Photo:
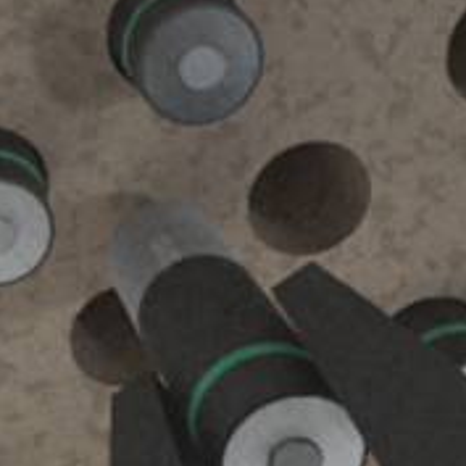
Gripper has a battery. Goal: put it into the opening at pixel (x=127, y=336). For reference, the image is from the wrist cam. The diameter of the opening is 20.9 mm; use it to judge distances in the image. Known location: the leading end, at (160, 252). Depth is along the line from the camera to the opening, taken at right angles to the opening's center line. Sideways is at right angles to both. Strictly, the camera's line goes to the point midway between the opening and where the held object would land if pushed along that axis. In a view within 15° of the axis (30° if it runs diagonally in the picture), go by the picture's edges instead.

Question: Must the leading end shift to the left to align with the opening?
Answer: yes
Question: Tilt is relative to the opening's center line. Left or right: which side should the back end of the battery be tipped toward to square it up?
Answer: Left
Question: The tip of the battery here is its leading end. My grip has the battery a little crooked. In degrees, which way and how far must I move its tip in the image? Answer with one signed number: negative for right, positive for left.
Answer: -3°
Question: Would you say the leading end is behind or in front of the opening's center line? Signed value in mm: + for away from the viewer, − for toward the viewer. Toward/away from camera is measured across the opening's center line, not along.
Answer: -17.5
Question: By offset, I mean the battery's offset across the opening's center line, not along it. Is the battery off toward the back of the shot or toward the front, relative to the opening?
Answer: Toward the front
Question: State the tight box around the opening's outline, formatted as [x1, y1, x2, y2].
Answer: [69, 284, 186, 387]
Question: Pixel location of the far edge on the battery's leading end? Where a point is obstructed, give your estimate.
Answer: (179, 297)
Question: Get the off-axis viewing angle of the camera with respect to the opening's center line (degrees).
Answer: 29
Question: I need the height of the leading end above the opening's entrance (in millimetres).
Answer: 8.9
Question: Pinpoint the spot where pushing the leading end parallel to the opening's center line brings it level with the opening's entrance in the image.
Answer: (150, 231)
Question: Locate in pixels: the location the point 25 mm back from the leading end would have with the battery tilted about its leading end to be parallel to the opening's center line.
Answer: (193, 321)
